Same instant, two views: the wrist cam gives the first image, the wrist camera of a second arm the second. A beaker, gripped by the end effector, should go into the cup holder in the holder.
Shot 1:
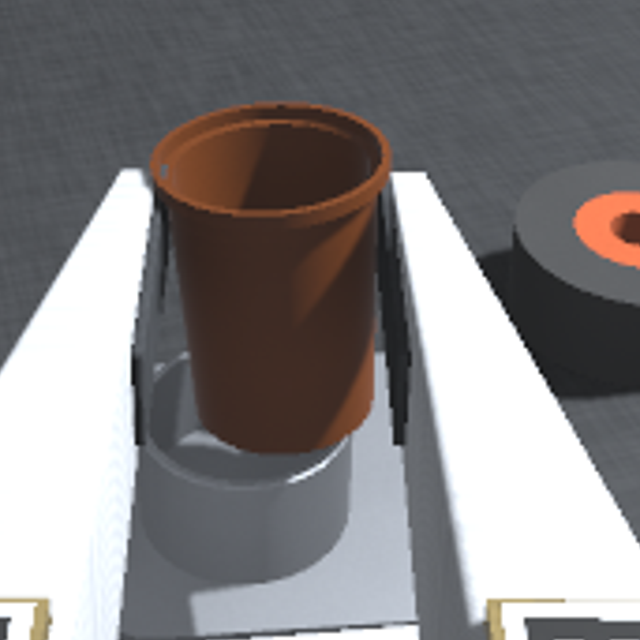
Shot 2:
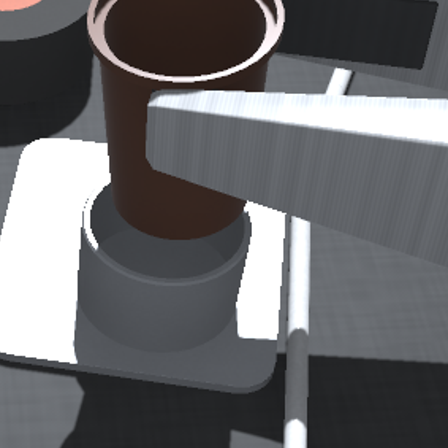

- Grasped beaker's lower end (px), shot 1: (284, 397)
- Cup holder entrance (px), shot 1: (244, 408)
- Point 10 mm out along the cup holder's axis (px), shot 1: (244, 353)
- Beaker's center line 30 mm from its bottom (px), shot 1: (273, 207)
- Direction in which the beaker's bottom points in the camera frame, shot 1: [0.04, 0.89, 0.46]
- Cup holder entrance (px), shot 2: (166, 221)
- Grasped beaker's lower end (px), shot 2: (180, 189)
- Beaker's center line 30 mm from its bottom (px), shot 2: (183, 54)
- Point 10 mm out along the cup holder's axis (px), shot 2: (173, 179)
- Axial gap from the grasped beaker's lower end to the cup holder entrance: 2.9 mm
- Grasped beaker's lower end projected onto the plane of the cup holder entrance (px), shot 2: (178, 201)
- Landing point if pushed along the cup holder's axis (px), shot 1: (284, 414)

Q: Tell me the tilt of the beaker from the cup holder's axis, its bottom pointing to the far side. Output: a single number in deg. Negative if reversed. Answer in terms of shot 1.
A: -5

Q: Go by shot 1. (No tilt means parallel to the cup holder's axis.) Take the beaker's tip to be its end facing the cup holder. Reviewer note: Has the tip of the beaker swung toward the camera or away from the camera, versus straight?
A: The tip has swung 5° toward the camera.

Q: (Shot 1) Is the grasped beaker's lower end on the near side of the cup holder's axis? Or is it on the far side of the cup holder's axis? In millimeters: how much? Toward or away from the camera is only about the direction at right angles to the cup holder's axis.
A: Near side, 1.1 mm

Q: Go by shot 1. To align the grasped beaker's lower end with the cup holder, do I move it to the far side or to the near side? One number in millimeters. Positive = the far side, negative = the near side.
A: 1.1

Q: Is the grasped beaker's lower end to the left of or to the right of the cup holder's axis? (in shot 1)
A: Right

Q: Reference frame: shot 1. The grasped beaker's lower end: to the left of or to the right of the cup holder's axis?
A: Right

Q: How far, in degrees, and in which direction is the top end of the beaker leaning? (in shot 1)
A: 3° to the left

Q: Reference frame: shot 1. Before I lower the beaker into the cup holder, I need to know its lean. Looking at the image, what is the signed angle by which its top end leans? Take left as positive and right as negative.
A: 3°

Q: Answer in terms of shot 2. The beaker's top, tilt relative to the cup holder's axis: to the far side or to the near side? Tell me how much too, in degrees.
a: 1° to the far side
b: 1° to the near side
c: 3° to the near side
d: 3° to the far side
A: c

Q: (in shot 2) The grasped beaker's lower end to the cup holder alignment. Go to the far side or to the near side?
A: Near side

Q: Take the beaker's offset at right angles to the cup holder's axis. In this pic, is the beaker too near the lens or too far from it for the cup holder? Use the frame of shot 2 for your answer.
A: Too far
